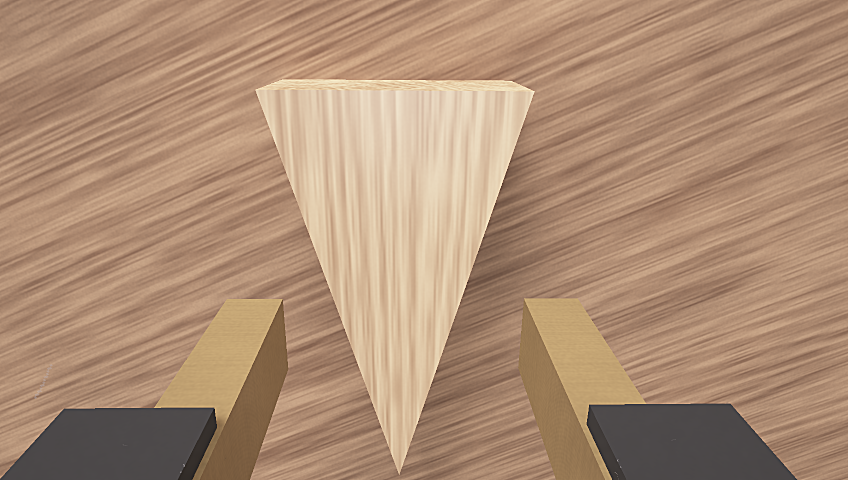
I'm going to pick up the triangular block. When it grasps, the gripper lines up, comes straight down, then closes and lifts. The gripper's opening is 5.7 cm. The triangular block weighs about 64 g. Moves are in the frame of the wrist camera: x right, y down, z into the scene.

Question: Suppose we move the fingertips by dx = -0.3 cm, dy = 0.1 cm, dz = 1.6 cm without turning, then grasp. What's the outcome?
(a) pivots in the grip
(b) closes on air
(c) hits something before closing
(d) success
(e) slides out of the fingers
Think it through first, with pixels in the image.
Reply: Open fingertips: (289, 324) and (498, 324)
Their height above the table: 2.6 cm
Way in: clear.
The fingers overlap it by 0.5 cm from their tips.
Width at the pads: 3.2 cm
Once gripped, the pads press on it about 15° from head-on.
Weight: about 64 g
Center of mass: (397, 222), 2.6 cm horizontally from the middle of where it's gripped
The pads can hold that.
Answer: d
